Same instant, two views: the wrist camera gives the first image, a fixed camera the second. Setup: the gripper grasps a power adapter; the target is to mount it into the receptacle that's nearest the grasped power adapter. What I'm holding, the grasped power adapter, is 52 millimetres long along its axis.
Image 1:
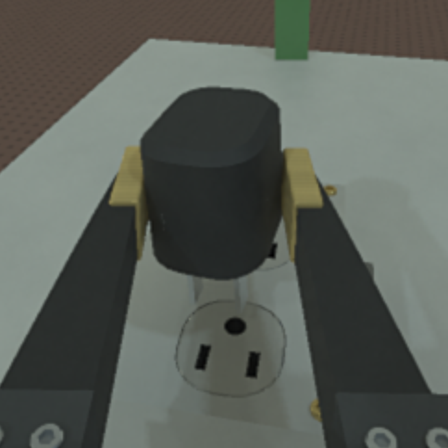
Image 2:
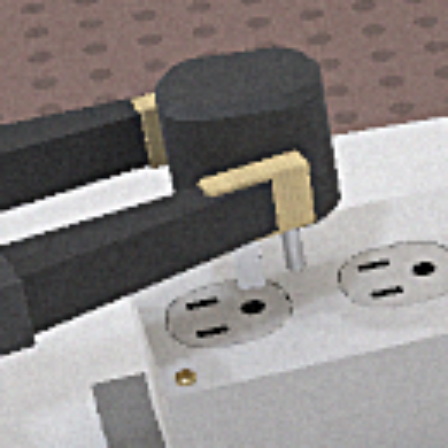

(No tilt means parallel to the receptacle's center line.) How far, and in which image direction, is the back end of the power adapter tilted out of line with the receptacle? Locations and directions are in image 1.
2° to the left

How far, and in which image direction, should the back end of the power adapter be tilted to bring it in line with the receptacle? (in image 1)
2° to the right

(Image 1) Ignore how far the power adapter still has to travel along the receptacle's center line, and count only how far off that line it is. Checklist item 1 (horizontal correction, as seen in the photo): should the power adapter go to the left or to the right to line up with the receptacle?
Right

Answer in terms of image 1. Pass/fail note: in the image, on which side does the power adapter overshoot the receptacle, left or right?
Left

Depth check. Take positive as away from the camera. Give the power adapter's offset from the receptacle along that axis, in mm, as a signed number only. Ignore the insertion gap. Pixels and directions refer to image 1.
+12.9

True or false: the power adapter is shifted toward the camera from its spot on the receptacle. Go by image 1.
False

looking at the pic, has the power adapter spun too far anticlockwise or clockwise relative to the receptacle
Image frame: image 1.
clockwise
